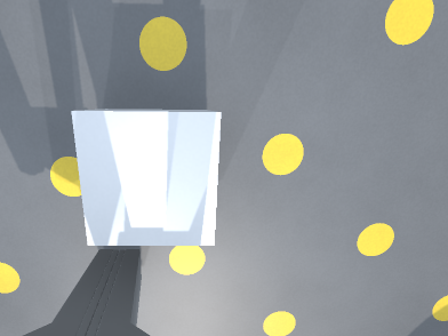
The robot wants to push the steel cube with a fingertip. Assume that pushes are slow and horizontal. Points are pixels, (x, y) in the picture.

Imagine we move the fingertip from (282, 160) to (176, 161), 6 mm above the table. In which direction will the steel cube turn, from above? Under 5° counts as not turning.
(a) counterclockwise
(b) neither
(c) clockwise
b
